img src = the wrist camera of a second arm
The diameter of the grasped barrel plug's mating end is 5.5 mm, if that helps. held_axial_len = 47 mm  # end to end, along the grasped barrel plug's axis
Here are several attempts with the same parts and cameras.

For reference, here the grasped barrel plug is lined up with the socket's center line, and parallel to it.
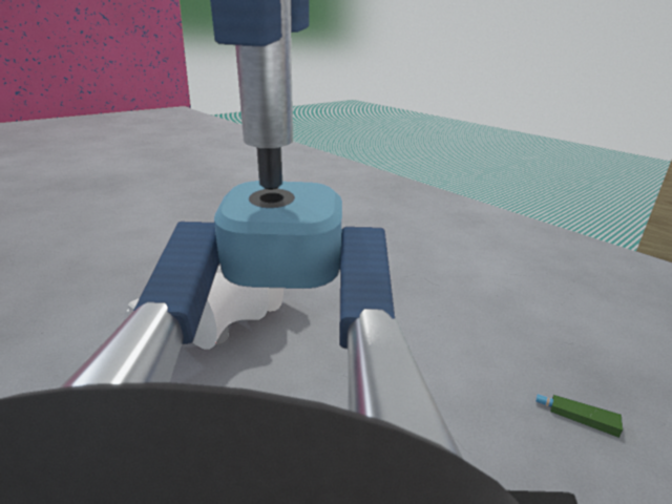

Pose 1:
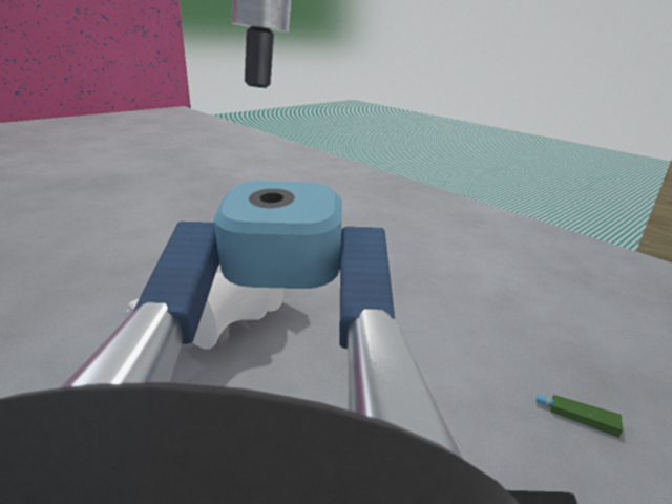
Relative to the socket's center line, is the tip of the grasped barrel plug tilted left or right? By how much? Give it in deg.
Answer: Left, 7 degrees

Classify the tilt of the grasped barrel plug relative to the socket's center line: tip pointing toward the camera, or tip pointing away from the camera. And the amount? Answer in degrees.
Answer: Toward, 8 degrees

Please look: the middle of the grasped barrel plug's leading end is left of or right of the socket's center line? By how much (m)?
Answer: Left, 0.002 m
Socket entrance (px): [271, 197]

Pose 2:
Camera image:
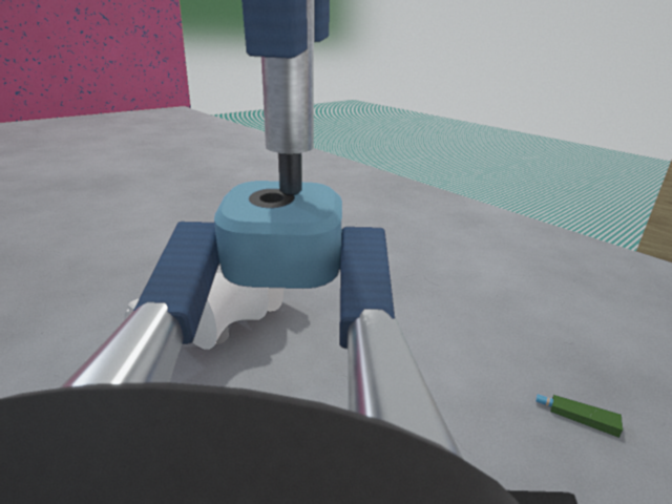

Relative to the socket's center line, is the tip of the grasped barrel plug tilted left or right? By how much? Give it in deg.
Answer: 0 degrees

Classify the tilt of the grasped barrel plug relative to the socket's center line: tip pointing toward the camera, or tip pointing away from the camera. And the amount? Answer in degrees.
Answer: Toward, 4 degrees

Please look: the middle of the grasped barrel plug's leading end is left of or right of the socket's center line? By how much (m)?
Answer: Right, 0.005 m
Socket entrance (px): [271, 197]

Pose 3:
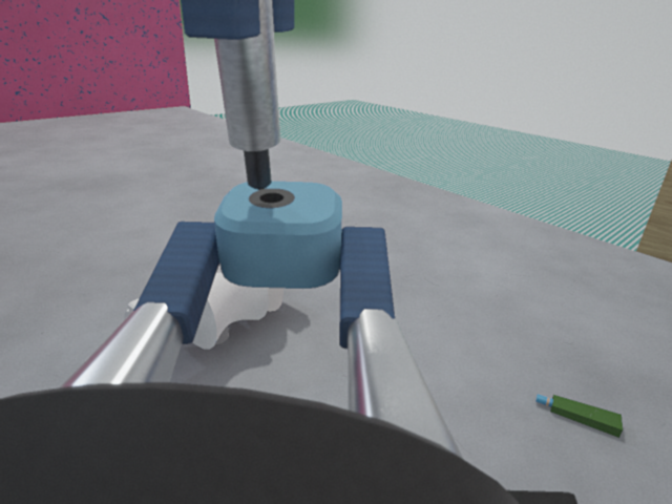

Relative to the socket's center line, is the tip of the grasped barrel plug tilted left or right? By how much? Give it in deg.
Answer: Right, 2 degrees

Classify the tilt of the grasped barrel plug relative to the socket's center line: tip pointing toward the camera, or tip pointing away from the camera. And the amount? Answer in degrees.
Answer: Away, 6 degrees

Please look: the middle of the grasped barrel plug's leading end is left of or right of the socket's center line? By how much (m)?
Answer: Left, 0.003 m
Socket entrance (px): [271, 197]

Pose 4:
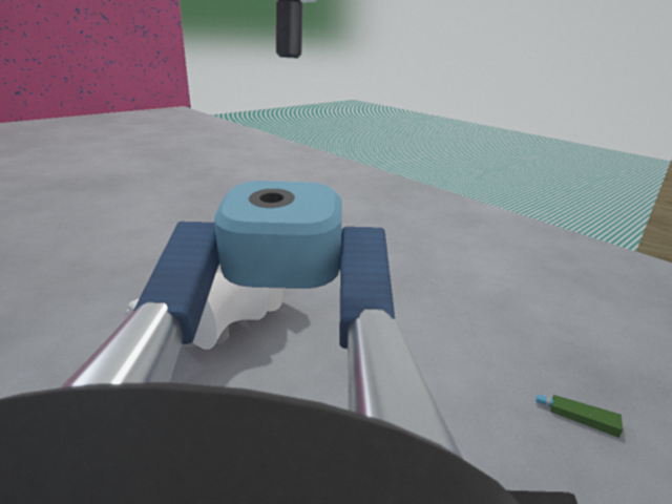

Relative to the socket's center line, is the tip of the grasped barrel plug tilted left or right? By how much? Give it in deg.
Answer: Left, 3 degrees

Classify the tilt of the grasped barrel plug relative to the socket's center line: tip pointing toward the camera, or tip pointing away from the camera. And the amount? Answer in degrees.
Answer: Toward, 9 degrees

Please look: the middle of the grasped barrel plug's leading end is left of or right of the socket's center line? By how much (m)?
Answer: Right, 0.005 m
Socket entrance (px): [271, 197]

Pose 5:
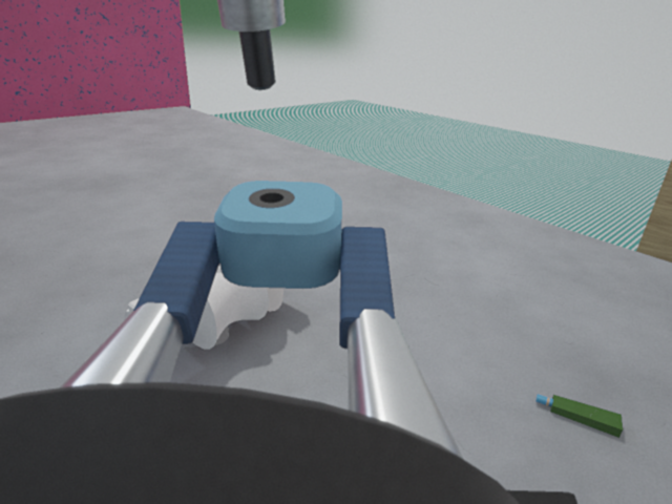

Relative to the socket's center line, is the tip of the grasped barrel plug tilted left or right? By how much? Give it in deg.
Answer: Right, 4 degrees

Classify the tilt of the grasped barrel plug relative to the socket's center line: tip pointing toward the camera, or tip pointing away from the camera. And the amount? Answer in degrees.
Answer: Away, 8 degrees

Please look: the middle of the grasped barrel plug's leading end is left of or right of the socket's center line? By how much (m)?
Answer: Left, 0.001 m
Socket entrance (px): [271, 197]

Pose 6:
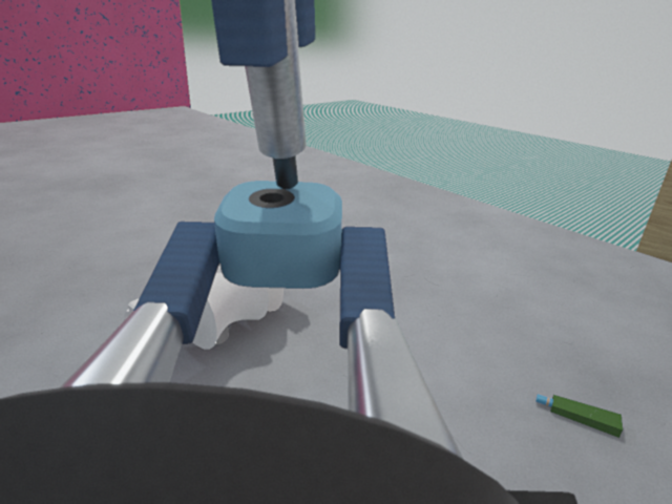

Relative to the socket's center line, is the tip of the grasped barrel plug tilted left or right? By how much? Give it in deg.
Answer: Right, 5 degrees

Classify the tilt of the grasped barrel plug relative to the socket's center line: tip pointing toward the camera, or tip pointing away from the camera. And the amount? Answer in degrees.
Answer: Away, 12 degrees

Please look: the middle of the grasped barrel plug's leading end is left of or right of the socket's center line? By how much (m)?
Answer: Right, 0.004 m
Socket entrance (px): [271, 197]

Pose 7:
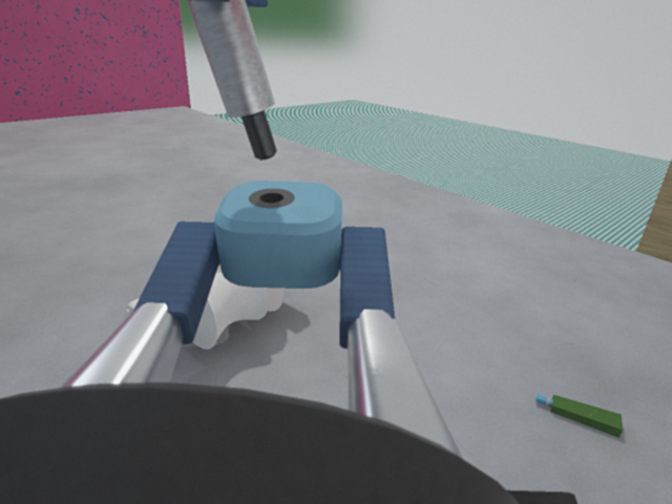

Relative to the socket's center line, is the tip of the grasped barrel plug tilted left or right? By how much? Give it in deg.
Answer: Right, 14 degrees

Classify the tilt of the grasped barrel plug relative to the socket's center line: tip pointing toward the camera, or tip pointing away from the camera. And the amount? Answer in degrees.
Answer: Toward, 5 degrees

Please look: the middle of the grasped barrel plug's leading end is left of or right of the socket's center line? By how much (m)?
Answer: Left, 0.001 m
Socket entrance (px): [271, 197]
